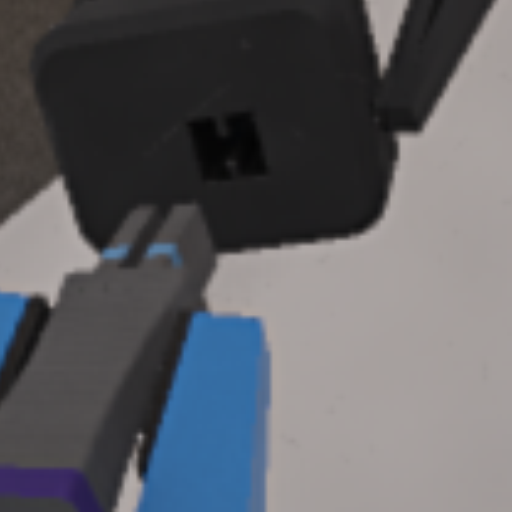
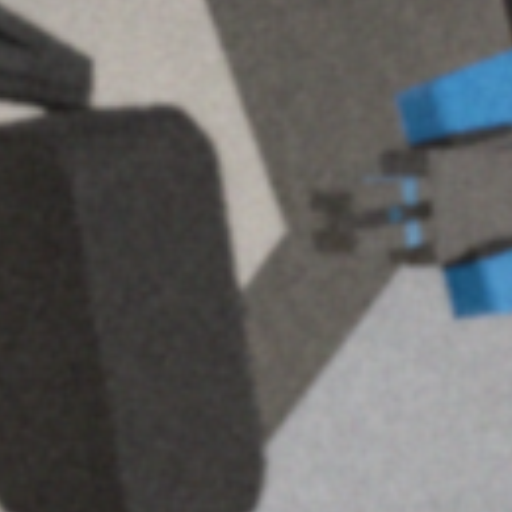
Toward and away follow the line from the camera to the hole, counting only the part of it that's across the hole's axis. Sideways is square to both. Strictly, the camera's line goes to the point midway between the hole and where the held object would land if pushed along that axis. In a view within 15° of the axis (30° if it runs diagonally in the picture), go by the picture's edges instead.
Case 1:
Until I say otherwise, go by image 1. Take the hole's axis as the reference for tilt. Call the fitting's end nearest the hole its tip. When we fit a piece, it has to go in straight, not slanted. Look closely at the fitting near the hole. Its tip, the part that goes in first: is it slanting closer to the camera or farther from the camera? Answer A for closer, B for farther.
A
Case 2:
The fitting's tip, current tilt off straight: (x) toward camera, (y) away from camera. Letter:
x
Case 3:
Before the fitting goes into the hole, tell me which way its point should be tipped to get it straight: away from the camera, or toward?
Away
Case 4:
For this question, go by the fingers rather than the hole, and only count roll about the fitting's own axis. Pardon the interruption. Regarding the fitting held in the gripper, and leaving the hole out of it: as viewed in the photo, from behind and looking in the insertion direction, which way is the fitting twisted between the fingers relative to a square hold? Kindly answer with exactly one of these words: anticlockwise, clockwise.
anticlockwise
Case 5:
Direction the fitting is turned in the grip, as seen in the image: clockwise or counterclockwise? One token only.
counterclockwise
